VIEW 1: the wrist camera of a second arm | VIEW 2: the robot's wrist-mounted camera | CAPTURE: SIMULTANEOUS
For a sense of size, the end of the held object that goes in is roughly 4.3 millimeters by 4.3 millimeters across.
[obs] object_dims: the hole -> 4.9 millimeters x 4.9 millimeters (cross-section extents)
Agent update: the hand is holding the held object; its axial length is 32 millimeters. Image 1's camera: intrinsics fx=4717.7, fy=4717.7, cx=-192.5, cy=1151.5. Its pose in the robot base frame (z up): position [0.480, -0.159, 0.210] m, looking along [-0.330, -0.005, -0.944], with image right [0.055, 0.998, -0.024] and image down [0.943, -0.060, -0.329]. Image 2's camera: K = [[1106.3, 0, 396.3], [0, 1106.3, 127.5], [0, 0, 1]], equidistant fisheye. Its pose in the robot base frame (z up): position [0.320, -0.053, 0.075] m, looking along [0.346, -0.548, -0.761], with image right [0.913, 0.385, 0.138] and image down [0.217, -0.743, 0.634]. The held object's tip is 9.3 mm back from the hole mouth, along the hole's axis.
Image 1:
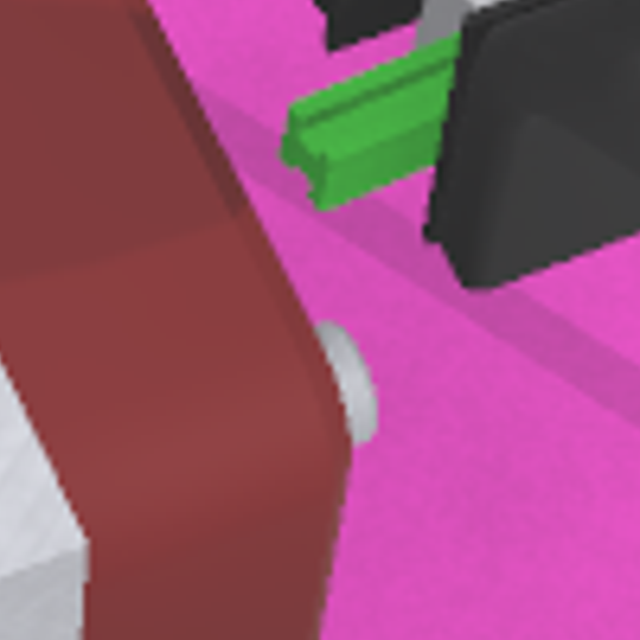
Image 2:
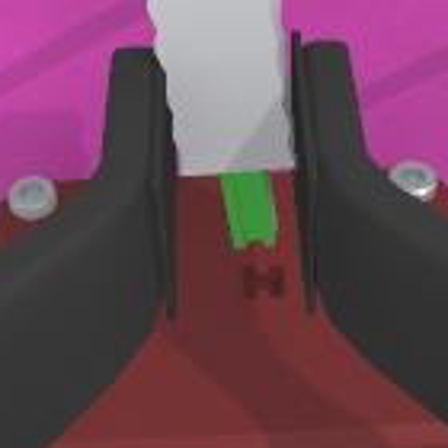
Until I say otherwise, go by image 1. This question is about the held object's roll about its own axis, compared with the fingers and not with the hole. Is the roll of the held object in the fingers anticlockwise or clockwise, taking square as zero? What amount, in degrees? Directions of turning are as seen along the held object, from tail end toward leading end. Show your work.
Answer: Across its leading end, its midline runs from (282, 130) to (325, 188)
Square in the fingers, that would run from (283, 127) to (325, 190)
So it's rolled about 6° clockwise
Final answer: clockwise, 6 deg

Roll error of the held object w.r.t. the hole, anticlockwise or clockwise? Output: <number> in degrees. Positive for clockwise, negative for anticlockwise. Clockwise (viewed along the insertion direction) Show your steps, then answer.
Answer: Across its leading end, its midline runs from (282, 130) to (325, 188)
Matched to the hole, that would run from (283, 128) to (325, 190)
So it's rolled about 5° clockwise
Final answer: 5

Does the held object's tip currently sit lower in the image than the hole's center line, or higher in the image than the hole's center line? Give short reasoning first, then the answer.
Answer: Leading end at (304, 159), hole at (145, 248)
Gap along the axis ≈ 9.3 mm
Pushed straight in, it lands at (142, 220)
Its miss has a component of 27.5 px toward the top of the picture
Scale that way ≈ 19.14 px/mm
Offset = 27.5 / 19.14 = 1.4 mm
Final answer: higher

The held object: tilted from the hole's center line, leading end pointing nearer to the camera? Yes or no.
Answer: yes

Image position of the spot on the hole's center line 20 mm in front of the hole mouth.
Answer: (489, 119)

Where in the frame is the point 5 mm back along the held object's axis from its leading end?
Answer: (383, 125)

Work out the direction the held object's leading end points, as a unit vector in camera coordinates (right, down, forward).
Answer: [-0.87, 0.41, -0.27]

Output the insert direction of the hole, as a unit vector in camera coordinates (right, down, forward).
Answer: [-0.93, 0.36, -0.10]

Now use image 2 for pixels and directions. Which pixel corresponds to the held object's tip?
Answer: (256, 234)

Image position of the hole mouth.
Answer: (263, 281)

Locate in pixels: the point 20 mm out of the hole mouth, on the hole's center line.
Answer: (259, 146)

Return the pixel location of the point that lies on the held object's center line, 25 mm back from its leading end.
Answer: (219, 24)

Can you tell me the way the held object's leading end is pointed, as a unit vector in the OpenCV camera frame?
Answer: [0.07, 0.84, 0.53]

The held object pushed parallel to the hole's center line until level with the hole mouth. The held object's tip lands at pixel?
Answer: (258, 293)

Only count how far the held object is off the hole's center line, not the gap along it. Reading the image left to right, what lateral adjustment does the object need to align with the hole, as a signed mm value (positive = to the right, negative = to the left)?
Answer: +0.6 mm
